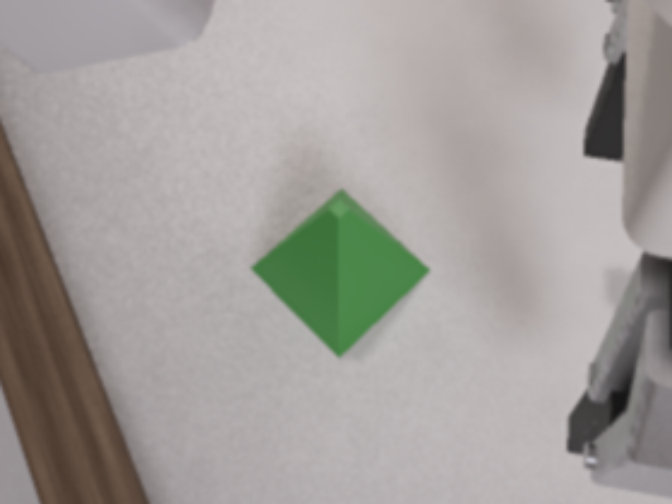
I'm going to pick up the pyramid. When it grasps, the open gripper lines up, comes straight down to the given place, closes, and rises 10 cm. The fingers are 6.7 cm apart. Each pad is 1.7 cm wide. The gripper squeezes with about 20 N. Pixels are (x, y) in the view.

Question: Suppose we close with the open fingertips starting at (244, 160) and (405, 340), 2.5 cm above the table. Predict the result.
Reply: It's held firmly, and lifts cleanly.
